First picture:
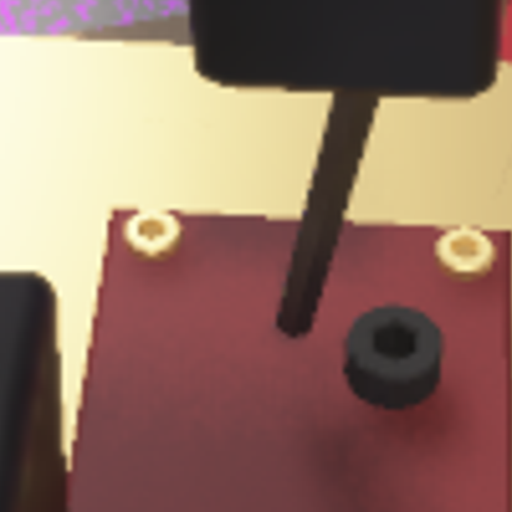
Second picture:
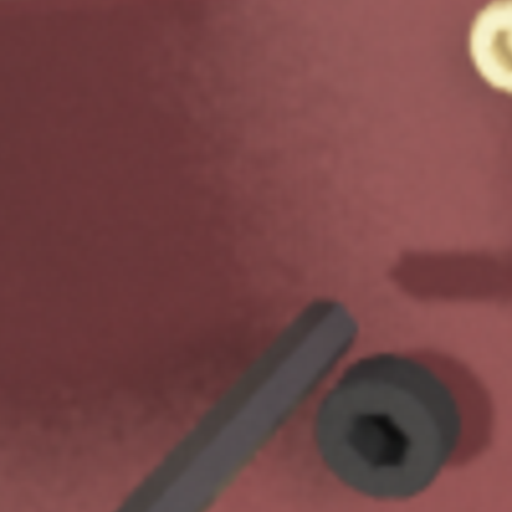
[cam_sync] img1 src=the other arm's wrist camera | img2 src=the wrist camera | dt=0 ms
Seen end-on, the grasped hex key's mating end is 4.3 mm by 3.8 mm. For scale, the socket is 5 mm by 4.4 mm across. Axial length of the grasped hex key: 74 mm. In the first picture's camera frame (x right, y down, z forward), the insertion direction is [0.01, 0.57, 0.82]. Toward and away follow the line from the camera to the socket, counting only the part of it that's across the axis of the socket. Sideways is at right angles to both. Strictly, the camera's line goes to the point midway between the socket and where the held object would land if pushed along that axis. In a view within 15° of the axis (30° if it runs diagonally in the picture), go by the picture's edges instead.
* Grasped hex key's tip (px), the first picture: [294, 321]
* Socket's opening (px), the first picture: [395, 340]
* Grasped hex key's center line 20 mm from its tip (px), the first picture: [322, 220]
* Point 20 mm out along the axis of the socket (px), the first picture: [411, 210]
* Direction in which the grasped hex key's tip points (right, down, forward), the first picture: [-0.08, 0.41, 0.91]
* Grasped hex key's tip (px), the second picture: [334, 321]
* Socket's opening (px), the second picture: [376, 443]
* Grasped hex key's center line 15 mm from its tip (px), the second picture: [235, 429]
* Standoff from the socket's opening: 2 mm
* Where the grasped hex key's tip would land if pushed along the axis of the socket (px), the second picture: [342, 311]
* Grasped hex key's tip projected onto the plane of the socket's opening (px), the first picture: [293, 332]
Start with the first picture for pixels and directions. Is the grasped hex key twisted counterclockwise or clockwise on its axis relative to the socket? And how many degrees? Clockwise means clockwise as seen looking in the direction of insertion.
6 degrees clockwise
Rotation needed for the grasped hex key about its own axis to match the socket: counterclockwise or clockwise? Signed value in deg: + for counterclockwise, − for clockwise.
+6
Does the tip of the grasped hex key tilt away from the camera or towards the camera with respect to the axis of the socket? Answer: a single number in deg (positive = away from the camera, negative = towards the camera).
+10
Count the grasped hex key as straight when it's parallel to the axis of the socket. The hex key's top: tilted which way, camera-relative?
Toward the camera.
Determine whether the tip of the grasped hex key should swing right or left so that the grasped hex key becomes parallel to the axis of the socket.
Right
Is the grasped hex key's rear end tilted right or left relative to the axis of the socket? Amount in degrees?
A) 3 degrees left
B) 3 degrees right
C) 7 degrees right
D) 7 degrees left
C
